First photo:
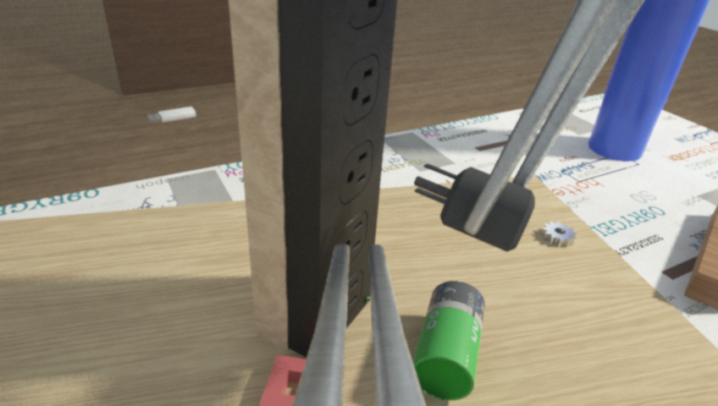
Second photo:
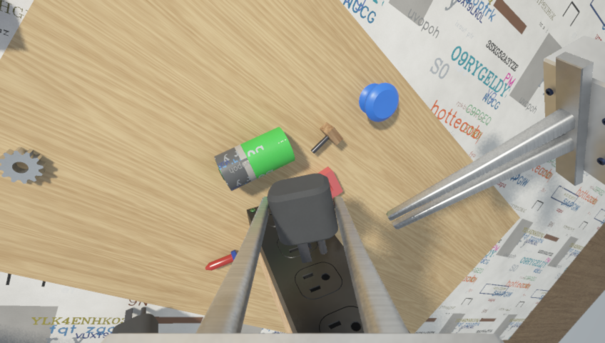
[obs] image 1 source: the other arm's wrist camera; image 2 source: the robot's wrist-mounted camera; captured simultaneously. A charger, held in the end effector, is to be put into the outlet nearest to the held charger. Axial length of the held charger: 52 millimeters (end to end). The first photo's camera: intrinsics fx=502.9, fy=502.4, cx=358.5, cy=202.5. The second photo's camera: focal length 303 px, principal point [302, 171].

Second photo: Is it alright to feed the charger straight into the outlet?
Not yet. Tilt the charger's tail end 8° right and 6° towards the camera, pivoting on its tip. Twist it 22° counterclockwise, as seen from its tail end. Shift the charger 0.8 mm right and 6.3 mm away from the camera. Then push it straight in.
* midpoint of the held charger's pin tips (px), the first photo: [418, 178]
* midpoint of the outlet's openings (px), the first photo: [356, 172]
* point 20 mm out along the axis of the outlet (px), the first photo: [393, 184]
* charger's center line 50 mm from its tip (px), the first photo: [521, 220]
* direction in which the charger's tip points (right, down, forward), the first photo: [-0.89, -0.39, 0.24]
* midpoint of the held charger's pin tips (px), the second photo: [314, 254]
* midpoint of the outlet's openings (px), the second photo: [318, 279]
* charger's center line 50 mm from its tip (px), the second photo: [297, 186]
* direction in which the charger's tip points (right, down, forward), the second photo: [0.22, 0.90, 0.39]
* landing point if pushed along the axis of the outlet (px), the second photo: [317, 286]
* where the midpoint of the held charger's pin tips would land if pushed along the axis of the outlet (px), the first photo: [360, 159]
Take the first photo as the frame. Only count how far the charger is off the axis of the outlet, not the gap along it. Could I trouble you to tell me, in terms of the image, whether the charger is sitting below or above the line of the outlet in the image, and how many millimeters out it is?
Above, 6.3 mm
